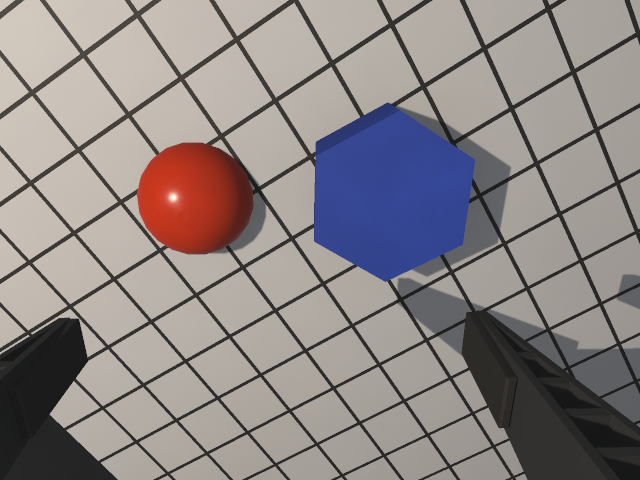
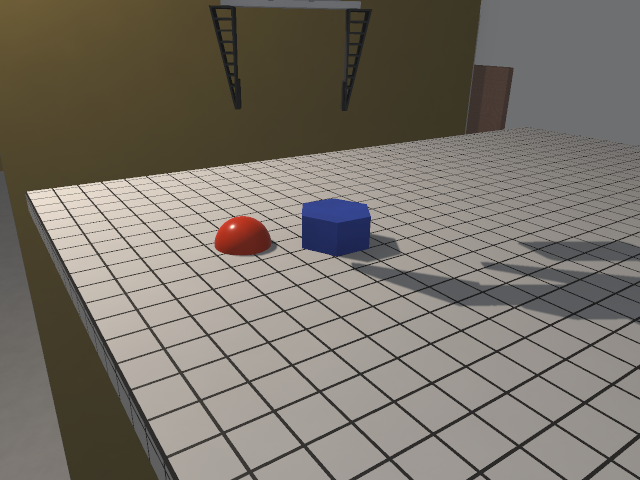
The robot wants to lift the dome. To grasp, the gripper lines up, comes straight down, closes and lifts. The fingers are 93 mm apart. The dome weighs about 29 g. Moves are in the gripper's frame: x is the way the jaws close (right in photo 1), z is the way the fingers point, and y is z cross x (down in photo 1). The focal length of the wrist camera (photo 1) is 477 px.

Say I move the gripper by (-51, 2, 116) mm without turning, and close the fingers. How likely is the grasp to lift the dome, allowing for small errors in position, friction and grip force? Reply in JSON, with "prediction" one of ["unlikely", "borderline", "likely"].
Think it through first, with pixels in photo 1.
Open fingertips: (86, 208) and (283, 205)
Their height above the table: 19 mm
Way in: clear.
The fingers overlap it by 10 mm from their tips.
They meet a corner or a slope.
That's too steep for friction to hold.
Answer: {"prediction": "unlikely"}

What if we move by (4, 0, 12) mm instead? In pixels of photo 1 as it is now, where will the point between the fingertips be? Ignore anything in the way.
(294, 311)
